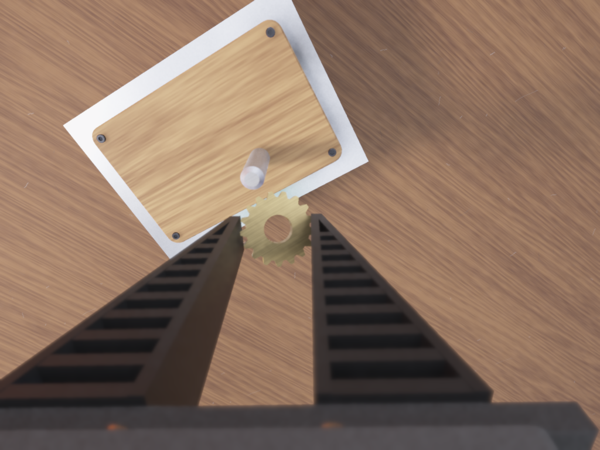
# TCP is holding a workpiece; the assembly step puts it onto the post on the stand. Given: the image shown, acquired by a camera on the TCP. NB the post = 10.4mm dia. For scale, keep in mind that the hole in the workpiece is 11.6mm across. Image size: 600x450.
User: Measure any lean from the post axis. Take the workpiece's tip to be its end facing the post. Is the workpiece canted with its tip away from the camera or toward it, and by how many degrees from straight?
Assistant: Tip away from the camera, 24°
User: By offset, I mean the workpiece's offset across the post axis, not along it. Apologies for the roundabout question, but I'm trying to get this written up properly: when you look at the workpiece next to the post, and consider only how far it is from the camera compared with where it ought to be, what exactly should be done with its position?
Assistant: Move it closer to the camera
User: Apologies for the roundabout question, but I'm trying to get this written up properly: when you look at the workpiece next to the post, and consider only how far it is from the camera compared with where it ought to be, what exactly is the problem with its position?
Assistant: It's too far from the camera
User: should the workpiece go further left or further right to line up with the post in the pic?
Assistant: further left
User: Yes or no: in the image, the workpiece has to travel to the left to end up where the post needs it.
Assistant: Yes
